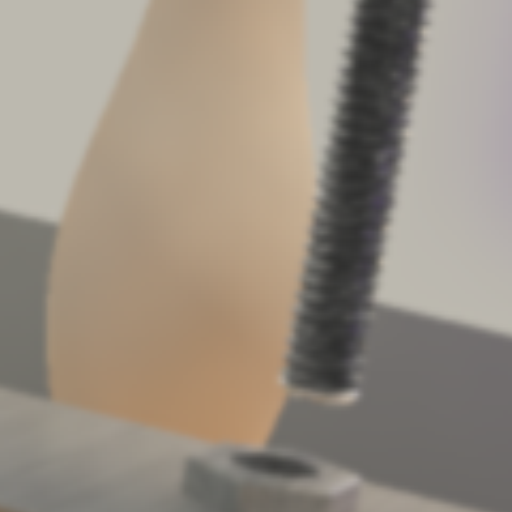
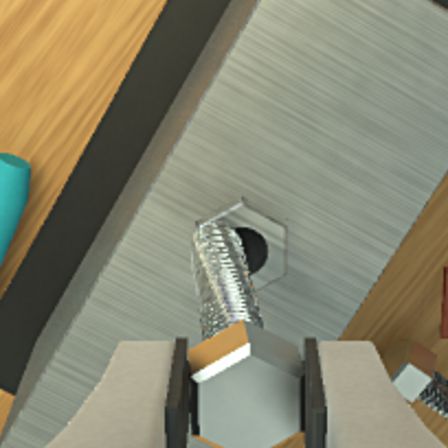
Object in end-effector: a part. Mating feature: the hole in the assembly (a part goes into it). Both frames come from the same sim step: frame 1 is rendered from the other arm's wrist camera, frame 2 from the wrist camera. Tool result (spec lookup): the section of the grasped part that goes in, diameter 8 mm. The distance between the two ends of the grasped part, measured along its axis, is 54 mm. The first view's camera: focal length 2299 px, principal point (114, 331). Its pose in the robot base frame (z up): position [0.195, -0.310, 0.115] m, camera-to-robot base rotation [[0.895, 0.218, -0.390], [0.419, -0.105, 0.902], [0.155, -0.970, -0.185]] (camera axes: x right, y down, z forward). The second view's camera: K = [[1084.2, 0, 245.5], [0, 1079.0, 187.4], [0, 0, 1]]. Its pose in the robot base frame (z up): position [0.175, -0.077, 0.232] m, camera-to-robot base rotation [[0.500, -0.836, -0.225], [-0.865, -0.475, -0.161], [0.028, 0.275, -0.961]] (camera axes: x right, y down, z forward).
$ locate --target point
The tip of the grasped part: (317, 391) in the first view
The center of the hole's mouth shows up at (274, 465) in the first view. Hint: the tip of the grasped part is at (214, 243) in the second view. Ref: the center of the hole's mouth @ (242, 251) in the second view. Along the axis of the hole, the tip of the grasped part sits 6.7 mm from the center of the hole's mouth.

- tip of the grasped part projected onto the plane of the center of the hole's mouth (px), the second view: (214, 230)
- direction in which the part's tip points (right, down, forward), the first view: [-0.16, 0.95, 0.25]
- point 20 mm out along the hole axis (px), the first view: (311, 257)
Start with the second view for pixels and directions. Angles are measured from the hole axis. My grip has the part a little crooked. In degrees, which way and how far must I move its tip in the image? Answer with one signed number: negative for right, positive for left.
-4°
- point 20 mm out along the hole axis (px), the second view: (245, 297)
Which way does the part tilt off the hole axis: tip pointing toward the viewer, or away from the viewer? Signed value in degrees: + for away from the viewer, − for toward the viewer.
0
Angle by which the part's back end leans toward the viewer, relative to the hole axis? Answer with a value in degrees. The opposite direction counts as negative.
0
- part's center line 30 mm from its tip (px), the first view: (376, 83)
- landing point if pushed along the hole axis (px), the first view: (305, 458)
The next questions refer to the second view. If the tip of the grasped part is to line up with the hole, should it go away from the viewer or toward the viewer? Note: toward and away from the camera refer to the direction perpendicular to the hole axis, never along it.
away
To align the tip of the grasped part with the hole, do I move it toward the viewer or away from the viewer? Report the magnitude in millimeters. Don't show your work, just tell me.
away, 3.9 mm
